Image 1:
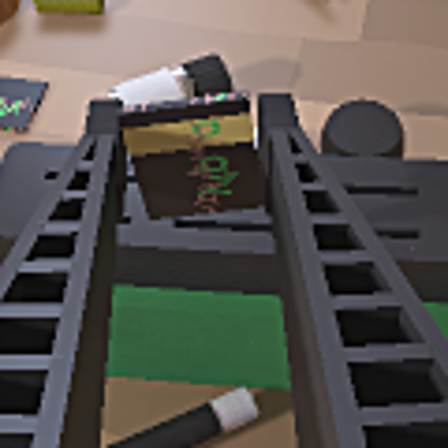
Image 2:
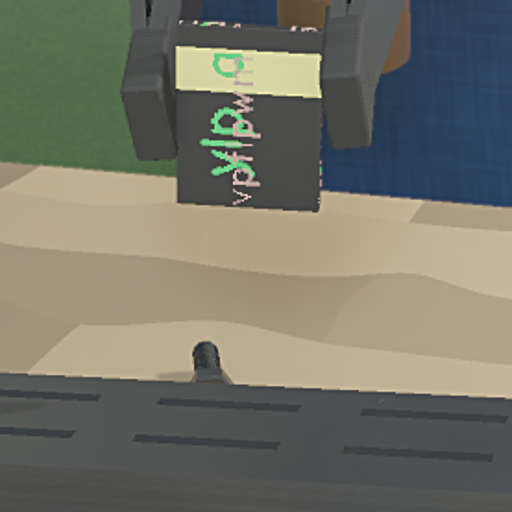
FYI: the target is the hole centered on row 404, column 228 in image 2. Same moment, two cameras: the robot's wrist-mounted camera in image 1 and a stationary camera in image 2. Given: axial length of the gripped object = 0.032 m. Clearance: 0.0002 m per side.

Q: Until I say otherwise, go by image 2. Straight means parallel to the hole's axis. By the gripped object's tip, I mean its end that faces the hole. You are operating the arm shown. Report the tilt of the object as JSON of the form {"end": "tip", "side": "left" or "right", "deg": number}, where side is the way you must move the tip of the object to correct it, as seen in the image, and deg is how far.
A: {"end": "tip", "side": "right", "deg": 5}

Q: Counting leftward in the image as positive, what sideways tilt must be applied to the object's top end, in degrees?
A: 5°

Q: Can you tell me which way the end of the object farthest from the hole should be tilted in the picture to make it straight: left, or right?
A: Left

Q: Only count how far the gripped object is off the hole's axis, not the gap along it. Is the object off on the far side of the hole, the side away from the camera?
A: Yes

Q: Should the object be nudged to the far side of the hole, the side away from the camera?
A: No

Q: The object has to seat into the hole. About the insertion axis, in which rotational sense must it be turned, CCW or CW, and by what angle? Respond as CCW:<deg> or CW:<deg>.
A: CW:8

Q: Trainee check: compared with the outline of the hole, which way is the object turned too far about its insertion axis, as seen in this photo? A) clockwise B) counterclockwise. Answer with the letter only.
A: B

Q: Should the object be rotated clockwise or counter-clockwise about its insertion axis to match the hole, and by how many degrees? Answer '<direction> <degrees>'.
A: clockwise 8

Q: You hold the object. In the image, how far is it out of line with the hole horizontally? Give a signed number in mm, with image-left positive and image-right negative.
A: -6.3 mm
